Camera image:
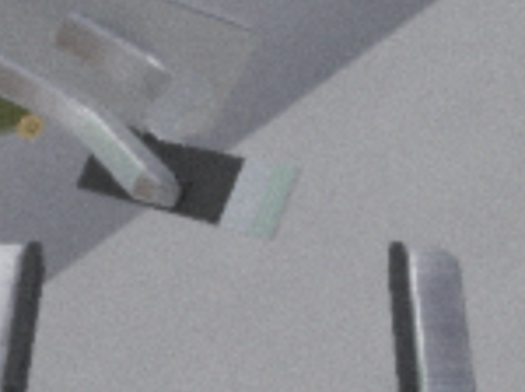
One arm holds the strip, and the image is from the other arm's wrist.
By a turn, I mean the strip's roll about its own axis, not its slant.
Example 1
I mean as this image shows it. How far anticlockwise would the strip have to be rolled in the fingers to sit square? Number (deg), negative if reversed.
10

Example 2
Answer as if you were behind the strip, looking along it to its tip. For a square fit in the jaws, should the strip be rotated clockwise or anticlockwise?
Clockwise

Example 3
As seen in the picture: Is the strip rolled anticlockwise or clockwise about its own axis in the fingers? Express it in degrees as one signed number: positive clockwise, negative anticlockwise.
10
